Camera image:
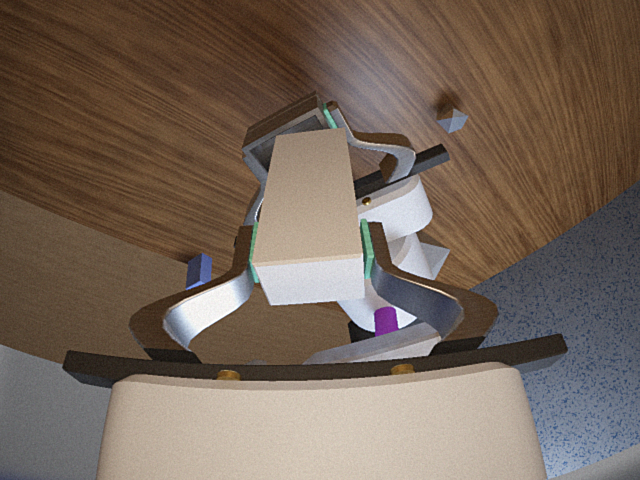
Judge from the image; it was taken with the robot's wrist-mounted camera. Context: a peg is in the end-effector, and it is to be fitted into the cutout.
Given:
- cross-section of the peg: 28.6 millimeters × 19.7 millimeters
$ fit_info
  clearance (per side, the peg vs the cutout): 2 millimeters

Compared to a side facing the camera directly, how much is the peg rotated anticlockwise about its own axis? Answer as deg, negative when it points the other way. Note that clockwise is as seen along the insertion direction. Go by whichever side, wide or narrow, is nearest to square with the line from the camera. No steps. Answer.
9
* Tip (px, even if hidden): (313, 150)
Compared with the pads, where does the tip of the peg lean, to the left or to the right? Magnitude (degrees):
2 deg right
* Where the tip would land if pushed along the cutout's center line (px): (313, 146)
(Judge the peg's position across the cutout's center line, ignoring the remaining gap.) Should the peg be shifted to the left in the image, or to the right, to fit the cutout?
It should be shifted to the left.
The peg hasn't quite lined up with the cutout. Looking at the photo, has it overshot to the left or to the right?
It has overshot to the right.
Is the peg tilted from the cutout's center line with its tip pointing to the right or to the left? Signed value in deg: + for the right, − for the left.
2
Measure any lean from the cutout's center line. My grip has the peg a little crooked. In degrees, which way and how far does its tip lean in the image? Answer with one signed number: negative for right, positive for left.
-2°
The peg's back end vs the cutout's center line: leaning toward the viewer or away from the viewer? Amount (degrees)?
1 deg away
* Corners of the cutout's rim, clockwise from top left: (250, 150), (315, 116), (340, 158), (279, 187)
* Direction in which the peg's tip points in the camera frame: [-0.01, -0.72, 0.69]
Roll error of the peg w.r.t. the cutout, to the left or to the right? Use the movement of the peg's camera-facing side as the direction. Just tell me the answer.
Right
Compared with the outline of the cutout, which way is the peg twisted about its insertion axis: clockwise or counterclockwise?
It's twisted clockwise.
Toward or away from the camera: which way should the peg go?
Away from the camera
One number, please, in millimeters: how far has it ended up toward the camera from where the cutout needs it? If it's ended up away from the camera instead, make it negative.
+3.5 mm
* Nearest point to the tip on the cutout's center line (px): (295, 157)
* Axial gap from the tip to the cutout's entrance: 3.4 mm
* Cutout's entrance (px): (295, 154)
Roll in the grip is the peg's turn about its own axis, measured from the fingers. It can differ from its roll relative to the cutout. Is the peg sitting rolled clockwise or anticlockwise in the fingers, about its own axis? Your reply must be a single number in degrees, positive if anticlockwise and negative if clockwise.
7
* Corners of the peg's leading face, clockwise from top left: (278, 136), (342, 128), (346, 164), (286, 171)
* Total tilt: 3 deg
